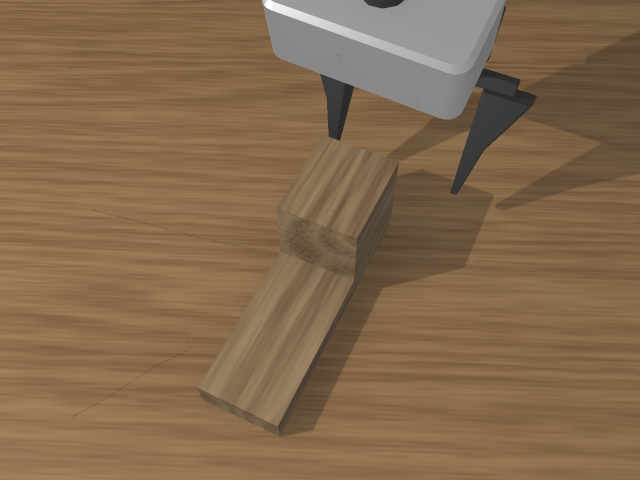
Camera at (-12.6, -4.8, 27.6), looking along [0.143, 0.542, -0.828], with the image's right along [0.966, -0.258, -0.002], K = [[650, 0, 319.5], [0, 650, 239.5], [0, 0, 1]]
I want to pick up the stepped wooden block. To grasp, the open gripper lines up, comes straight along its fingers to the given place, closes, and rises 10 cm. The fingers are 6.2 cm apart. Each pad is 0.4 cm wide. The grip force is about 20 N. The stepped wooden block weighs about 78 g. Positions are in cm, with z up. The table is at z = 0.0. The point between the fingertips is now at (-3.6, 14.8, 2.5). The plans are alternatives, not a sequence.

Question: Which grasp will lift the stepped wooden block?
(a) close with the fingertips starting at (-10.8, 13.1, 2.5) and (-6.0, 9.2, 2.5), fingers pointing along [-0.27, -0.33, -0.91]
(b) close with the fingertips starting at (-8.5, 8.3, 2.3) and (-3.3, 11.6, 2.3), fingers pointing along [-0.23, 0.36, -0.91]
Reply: (a)
